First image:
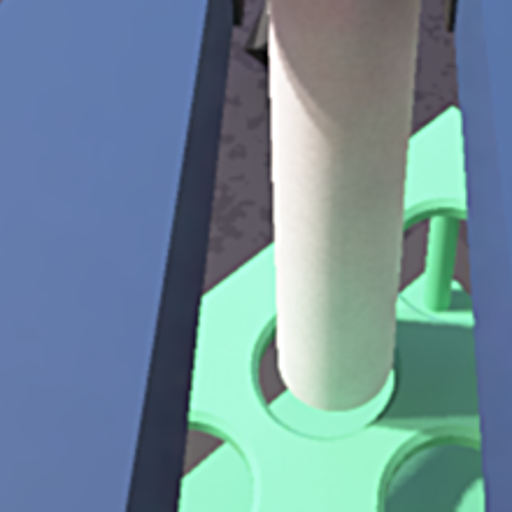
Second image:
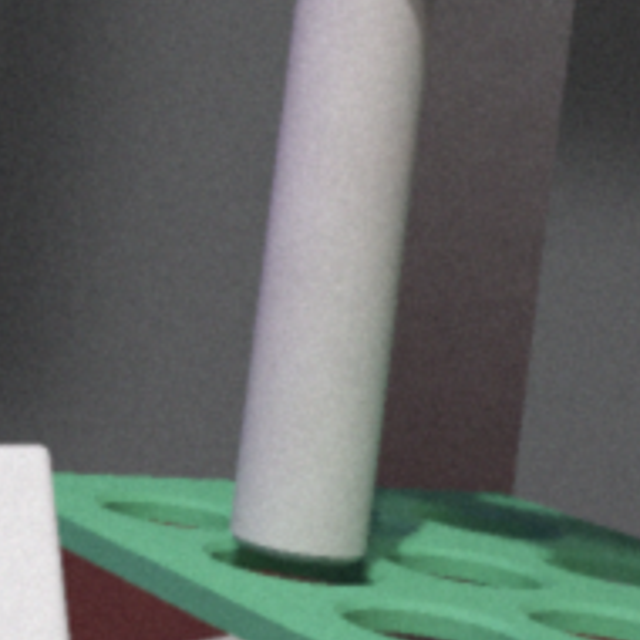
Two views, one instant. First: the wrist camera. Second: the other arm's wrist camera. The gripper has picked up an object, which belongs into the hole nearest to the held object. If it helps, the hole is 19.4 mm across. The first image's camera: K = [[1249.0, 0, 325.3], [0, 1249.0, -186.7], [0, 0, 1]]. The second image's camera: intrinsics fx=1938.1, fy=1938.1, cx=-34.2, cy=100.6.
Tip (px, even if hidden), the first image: [335, 360]
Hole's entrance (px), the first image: [326, 364]
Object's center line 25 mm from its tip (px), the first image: [338, 256]
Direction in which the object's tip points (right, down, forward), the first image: [-0.01, 0.80, 0.61]
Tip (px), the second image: [296, 548]
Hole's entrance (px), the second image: [292, 561]
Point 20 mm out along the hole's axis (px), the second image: [314, 392]
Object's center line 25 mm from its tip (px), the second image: [322, 337]
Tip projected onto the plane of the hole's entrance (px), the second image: [294, 559]
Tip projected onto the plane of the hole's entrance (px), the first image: [335, 365]

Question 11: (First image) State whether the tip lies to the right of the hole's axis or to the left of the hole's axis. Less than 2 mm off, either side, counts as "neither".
neither
